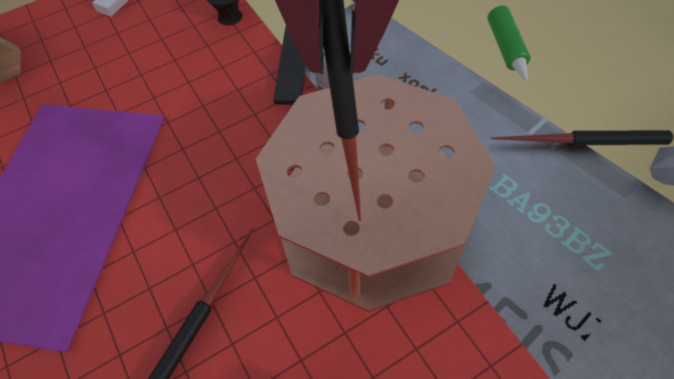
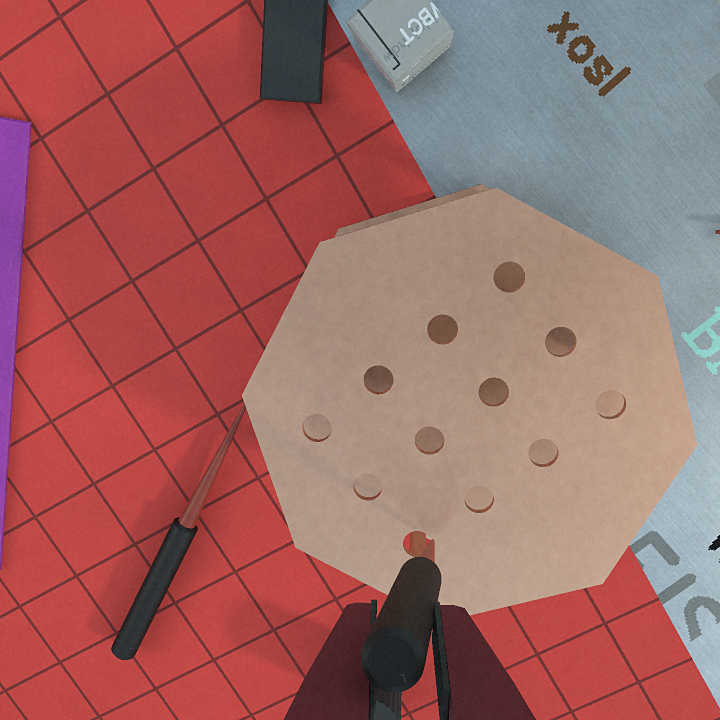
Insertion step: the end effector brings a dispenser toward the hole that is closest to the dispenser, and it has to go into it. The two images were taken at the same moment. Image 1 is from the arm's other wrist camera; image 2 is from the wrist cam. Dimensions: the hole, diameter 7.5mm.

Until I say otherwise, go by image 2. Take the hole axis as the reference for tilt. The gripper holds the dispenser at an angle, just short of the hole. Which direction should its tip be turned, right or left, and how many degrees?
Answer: Left, 4 degrees

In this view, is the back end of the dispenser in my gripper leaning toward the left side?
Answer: Yes

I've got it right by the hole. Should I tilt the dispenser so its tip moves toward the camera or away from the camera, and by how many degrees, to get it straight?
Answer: Tip toward the camera, 18°

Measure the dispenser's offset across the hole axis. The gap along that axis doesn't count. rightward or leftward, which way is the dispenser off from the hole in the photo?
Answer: rightward

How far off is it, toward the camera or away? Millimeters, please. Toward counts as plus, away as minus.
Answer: +2.2 mm
